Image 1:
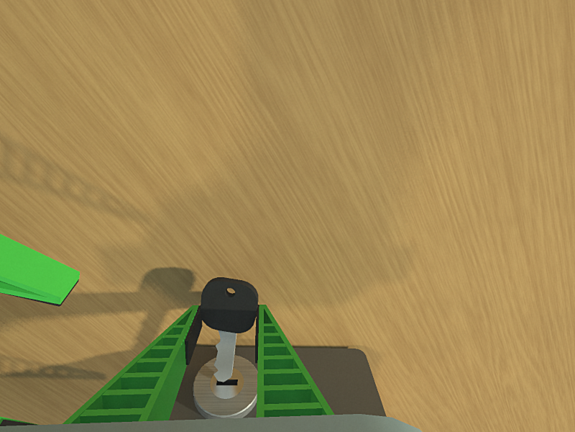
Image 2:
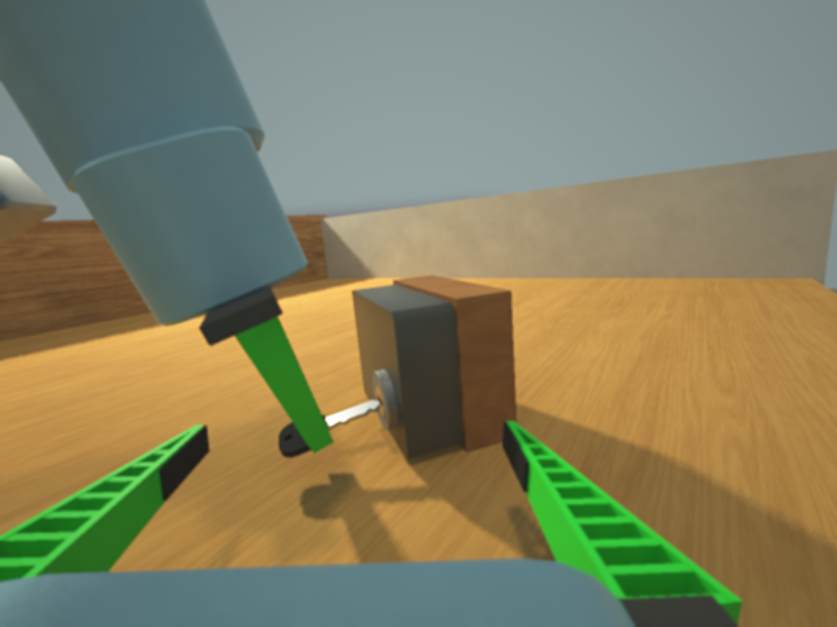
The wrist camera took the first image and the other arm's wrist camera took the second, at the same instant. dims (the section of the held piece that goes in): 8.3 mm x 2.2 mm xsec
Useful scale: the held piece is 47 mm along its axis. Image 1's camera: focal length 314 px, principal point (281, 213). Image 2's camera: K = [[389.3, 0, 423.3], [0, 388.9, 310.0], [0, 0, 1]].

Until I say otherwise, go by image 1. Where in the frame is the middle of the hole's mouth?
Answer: (227, 382)
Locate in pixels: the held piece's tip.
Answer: (221, 379)
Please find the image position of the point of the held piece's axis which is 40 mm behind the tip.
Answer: (230, 297)
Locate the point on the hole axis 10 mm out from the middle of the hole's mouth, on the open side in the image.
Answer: (227, 367)
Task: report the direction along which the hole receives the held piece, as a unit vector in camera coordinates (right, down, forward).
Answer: [-0.08, 0.88, 0.46]
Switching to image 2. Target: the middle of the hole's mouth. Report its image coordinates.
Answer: (380, 400)
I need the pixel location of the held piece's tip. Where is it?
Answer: (379, 404)
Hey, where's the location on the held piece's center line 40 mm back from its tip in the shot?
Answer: (296, 437)
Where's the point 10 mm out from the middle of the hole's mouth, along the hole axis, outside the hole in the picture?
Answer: (359, 405)
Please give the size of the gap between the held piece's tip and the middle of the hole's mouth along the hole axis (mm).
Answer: 1 mm
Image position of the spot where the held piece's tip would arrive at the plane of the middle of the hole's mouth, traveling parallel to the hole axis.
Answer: (381, 403)
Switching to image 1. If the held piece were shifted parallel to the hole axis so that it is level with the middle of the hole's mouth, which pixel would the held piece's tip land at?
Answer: (221, 380)
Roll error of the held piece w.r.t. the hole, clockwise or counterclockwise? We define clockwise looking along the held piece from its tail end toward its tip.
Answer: clockwise
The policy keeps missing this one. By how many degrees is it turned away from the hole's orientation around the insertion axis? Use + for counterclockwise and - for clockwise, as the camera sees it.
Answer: -8°
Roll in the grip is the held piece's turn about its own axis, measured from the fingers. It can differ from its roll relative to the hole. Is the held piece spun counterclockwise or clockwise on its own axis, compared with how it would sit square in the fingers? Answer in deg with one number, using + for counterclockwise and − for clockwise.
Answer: -7
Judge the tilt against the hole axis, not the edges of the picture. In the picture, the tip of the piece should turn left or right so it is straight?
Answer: right
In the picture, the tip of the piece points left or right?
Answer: left
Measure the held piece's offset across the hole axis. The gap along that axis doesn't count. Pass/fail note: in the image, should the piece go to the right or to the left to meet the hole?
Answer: To the right
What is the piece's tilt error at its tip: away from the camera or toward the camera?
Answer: The tip is off by 11° toward the camera.
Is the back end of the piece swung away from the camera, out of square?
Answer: Yes
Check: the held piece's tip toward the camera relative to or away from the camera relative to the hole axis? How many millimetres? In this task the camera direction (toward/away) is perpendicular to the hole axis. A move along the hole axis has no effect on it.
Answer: away, 1 mm
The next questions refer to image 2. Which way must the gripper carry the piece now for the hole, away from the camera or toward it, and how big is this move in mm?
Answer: Away from the camera, 2 mm.
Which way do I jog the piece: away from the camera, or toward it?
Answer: away
